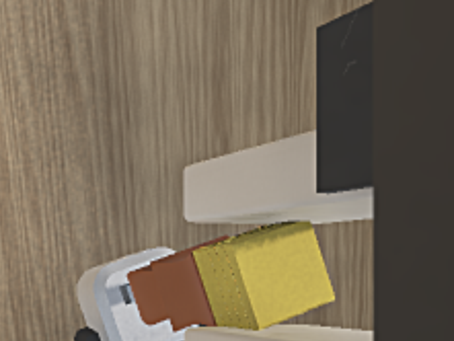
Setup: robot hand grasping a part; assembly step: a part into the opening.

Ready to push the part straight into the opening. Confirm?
Yes. It's lined up and straight, so guide it straight in.
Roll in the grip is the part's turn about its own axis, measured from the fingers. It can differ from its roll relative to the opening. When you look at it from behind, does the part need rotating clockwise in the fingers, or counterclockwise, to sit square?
clockwise
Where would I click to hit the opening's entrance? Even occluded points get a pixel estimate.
(134, 291)
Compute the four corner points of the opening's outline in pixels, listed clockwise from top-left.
(119, 286), (143, 277), (149, 296), (125, 305)
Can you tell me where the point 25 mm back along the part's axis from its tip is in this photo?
(182, 285)
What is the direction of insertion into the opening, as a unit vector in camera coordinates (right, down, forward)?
[-0.40, 0.06, 0.92]
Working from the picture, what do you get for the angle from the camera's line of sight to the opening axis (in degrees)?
20
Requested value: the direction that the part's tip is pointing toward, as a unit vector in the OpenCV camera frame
[-0.40, 0.06, 0.92]
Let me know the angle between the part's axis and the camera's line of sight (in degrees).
20
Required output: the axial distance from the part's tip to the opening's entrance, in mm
3
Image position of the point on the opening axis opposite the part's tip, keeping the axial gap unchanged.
(139, 290)
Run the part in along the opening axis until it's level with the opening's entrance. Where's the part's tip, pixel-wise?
(134, 291)
